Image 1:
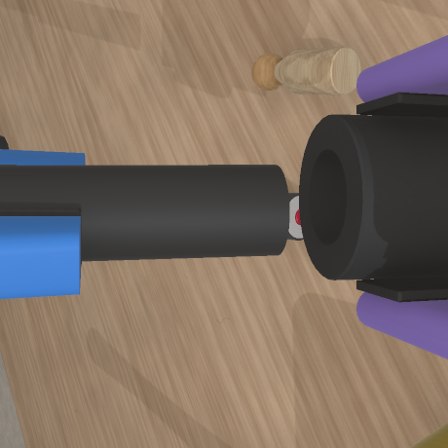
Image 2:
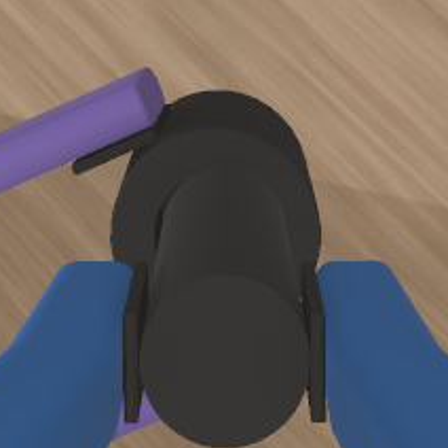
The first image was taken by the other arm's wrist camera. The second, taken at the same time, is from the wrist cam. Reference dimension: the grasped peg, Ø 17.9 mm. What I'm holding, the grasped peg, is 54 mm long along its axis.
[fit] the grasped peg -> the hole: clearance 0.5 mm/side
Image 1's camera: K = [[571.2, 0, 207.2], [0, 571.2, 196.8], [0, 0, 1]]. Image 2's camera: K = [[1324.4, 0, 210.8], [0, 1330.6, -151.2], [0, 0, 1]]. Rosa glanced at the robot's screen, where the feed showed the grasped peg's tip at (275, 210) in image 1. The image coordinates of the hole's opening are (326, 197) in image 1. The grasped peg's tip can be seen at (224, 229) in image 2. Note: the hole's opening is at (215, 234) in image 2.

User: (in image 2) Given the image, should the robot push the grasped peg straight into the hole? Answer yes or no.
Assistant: No. Shift the grasped peg 1 mm left and 3 mm down in the image. Then guide it straight in.
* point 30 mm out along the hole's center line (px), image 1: (174, 197)
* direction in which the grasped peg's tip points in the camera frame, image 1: [0.98, -0.01, 0.17]
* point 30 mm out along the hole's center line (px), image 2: (212, 299)
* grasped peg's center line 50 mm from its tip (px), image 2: (224, 349)
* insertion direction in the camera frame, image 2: [0.02, 0.01, 1.00]
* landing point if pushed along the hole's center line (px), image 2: (224, 212)
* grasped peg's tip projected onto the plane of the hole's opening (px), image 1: (321, 209)
